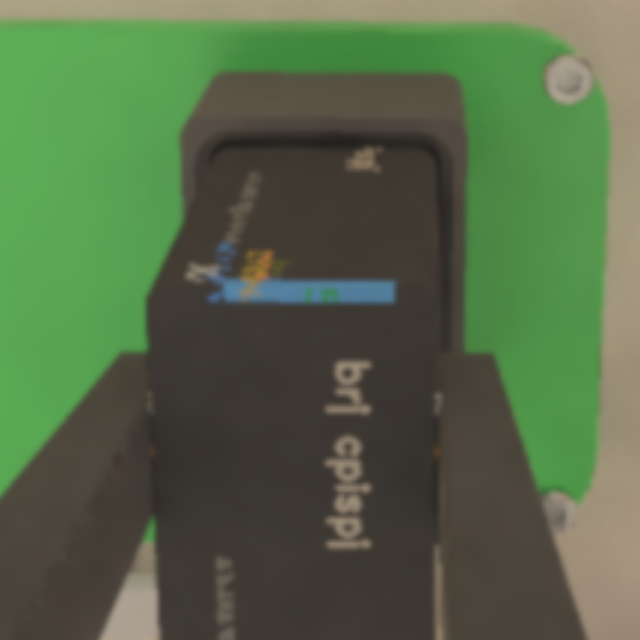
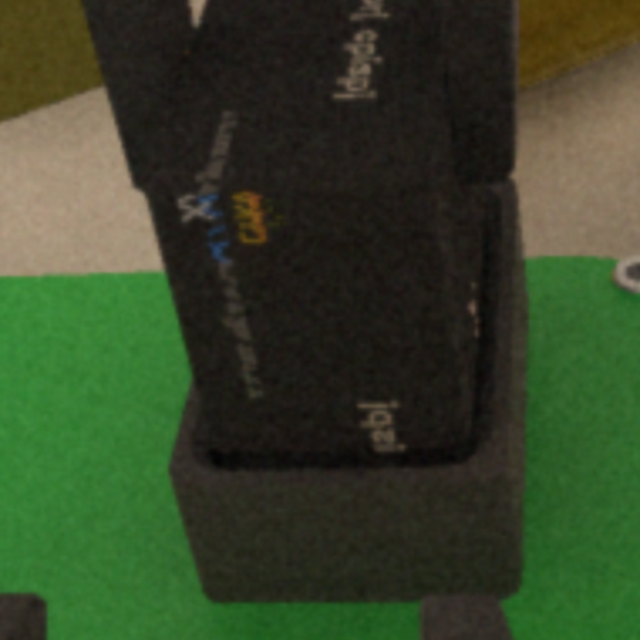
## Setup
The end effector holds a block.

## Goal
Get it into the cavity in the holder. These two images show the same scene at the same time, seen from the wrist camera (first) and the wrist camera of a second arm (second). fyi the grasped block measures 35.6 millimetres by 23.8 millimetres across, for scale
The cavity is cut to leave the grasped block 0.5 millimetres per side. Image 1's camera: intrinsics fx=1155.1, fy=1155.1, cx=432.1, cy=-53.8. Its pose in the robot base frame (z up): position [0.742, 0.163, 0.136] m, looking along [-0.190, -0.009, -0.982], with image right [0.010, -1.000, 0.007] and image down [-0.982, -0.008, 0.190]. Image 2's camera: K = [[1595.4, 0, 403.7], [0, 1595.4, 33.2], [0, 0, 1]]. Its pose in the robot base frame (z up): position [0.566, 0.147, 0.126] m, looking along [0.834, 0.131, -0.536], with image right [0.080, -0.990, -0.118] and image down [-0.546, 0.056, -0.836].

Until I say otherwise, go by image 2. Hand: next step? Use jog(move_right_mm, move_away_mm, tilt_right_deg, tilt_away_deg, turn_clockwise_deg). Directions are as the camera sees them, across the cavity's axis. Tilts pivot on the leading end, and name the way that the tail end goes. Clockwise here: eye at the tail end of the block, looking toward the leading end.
jog(0.0, 0.0, 0, 0, 0)
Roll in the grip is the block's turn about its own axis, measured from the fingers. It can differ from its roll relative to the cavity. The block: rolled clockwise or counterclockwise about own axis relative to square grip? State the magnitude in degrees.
0.0°
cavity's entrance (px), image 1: [325, 303]
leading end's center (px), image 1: [325, 304]
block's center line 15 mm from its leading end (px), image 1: [312, 381]
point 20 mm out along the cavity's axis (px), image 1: [306, 411]
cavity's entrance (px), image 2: [358, 314]
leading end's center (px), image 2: [357, 313]
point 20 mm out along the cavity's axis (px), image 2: [328, 151]
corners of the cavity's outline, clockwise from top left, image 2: [262, 200], [491, 190], [476, 455], [199, 461]
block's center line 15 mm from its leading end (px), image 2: [336, 192]
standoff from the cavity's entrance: 0 mm
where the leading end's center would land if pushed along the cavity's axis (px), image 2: [358, 314]
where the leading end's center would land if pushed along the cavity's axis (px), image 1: [325, 303]
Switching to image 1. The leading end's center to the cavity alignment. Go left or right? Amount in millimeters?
0 mm
